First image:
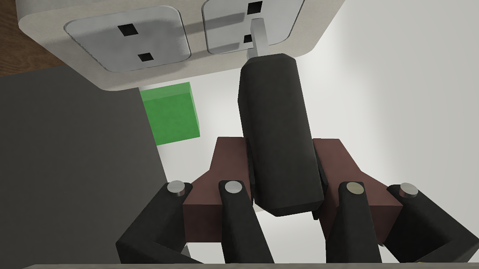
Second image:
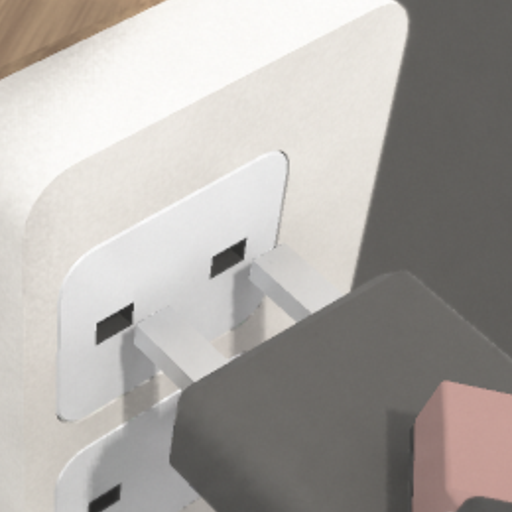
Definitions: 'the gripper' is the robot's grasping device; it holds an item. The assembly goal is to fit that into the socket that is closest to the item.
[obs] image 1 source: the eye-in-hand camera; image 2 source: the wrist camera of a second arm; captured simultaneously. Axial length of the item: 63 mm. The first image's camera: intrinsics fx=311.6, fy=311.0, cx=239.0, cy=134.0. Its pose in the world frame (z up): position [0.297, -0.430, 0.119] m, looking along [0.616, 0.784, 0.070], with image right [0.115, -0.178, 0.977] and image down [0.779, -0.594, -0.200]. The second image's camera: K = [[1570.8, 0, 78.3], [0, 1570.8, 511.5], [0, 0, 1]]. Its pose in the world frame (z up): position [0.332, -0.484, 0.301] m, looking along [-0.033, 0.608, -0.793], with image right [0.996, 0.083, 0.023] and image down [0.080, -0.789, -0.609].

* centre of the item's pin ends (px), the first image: (253, 37)
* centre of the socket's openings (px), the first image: (251, 24)
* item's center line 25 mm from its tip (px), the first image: (265, 101)
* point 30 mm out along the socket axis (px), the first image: (270, 103)
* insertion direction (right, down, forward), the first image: [-0.21, -0.97, 0.14]
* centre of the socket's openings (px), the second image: (172, 290)
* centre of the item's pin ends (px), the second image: (208, 290)
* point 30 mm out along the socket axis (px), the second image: (317, 413)
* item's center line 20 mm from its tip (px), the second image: (300, 376)
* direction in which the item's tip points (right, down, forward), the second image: [-0.61, -0.66, 0.43]
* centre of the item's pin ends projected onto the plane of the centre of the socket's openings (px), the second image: (193, 277)
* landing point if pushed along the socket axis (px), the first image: (251, 29)
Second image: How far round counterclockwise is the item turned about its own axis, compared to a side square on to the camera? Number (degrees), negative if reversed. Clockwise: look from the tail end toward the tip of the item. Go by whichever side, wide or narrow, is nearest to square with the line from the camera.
-36
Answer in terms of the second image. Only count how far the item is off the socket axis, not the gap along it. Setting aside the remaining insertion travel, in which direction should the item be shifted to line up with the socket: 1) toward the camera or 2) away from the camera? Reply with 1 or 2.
1
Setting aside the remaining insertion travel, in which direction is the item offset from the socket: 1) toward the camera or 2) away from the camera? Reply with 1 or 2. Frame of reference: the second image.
2
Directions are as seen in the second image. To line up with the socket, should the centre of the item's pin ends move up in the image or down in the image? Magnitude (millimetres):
3.4 mm down
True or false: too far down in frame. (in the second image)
False
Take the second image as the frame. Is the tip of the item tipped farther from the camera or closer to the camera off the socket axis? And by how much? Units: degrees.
1° closer
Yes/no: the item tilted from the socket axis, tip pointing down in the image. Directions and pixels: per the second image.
no
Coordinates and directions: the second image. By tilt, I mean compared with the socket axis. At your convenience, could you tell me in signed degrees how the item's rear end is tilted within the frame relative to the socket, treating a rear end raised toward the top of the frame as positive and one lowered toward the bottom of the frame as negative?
-3°
